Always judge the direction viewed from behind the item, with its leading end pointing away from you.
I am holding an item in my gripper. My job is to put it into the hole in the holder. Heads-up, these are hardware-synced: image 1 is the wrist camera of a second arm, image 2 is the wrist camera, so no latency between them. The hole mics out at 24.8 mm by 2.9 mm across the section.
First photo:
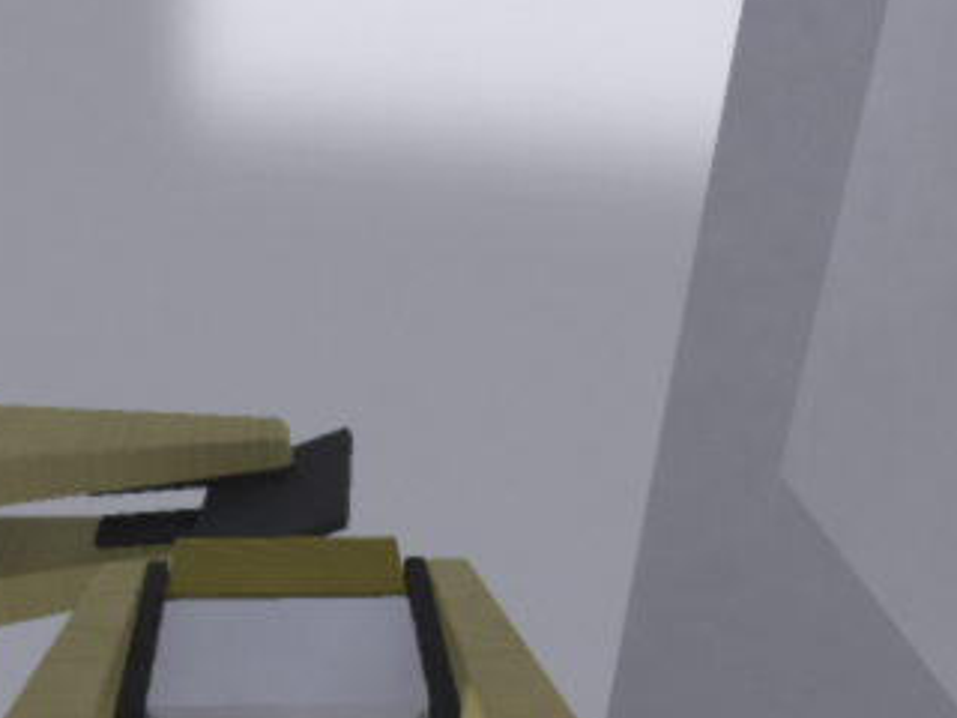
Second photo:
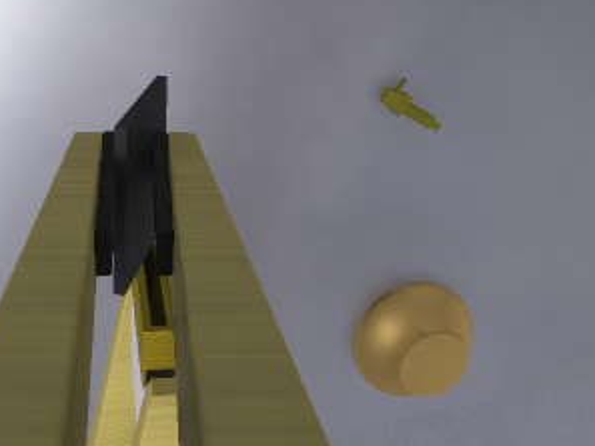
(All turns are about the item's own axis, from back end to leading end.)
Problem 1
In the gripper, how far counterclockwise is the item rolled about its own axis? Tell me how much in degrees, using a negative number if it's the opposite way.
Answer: -18
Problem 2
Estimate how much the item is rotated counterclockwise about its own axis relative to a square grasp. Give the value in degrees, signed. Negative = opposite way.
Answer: -18
